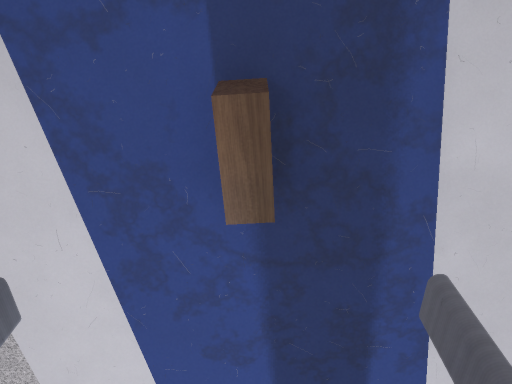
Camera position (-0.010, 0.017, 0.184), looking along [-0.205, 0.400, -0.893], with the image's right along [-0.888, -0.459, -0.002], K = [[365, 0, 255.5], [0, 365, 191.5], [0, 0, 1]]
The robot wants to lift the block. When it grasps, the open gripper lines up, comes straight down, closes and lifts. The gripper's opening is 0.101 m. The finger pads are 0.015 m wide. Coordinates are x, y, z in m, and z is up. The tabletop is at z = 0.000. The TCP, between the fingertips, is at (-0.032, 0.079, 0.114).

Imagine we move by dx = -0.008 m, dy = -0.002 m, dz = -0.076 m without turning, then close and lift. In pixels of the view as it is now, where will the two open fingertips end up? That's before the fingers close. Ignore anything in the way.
(137, 178) and (367, 176)

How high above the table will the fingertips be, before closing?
0.038 m

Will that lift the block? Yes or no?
No
